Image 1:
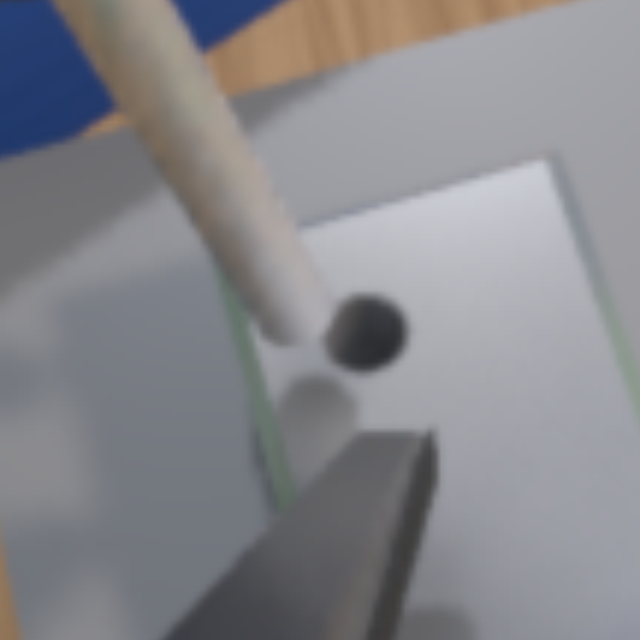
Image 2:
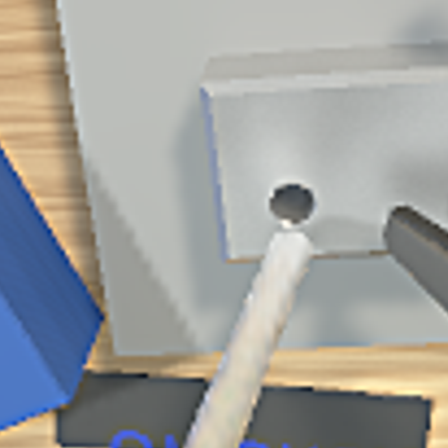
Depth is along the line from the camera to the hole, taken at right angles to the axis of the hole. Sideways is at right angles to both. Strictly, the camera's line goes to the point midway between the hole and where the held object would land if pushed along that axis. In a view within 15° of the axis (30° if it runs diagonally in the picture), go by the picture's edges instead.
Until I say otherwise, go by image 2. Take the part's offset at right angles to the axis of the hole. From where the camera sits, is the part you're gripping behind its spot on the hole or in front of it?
Behind
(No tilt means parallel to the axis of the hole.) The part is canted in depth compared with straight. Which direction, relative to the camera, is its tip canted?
Toward the camera
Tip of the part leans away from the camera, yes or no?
No
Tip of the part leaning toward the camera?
Yes
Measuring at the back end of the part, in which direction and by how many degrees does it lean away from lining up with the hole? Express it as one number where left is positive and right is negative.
+8°
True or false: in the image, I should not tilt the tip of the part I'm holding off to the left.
False
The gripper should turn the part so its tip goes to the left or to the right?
So the tip goes to the left.
